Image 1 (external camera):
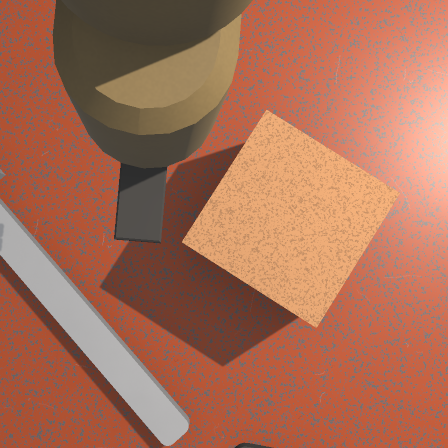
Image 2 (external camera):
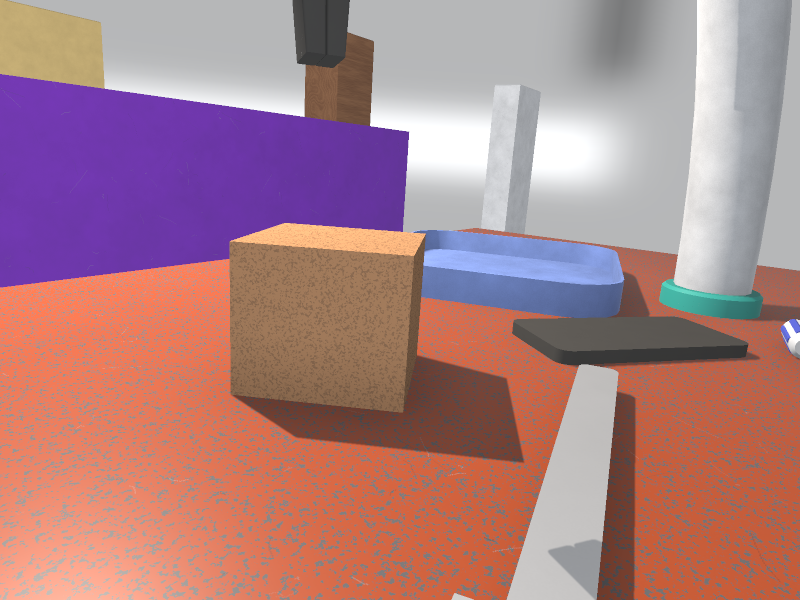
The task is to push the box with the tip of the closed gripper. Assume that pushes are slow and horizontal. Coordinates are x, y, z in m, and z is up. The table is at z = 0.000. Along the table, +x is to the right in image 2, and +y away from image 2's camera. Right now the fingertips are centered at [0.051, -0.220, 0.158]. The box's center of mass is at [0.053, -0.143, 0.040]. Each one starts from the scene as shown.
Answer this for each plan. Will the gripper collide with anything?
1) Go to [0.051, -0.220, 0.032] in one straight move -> No
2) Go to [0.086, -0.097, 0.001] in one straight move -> Yes
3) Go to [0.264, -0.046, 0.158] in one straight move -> No
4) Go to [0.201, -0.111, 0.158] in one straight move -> No
